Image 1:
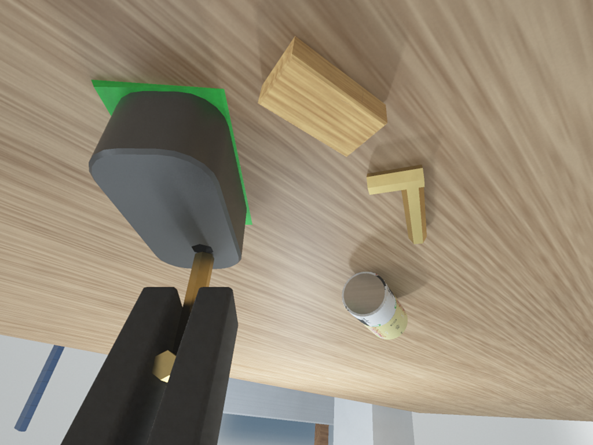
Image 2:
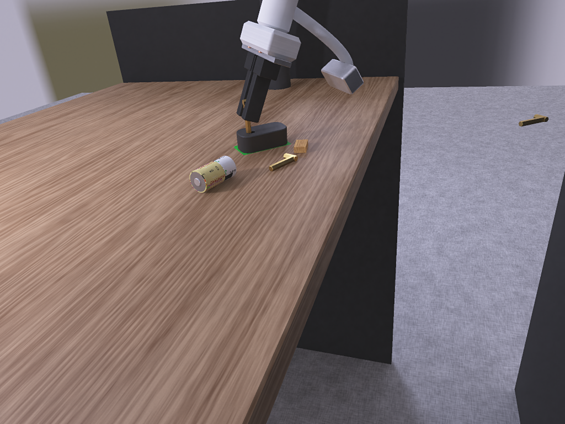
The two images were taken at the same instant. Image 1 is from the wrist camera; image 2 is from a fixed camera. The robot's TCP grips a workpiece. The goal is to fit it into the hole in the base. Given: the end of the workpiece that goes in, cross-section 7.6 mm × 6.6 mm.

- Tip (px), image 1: (205,255)
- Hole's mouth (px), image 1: (202,249)
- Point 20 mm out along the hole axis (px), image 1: (192,301)
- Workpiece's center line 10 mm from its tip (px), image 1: (199,279)
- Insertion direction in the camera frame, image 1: [0.00, -0.84, 0.54]
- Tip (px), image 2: (248,132)
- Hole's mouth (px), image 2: (252,132)
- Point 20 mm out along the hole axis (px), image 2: (250,117)
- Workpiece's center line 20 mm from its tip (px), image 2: (247,118)
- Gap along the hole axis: 0 mm
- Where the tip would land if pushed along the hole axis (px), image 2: (248,132)
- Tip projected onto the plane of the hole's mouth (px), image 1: (205,254)

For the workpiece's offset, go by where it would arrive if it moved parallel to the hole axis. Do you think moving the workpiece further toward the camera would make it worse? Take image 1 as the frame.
No

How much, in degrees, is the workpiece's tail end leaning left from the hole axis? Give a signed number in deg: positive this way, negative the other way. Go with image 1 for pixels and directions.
2

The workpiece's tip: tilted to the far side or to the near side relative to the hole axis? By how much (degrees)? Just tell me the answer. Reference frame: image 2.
Near side, 1°
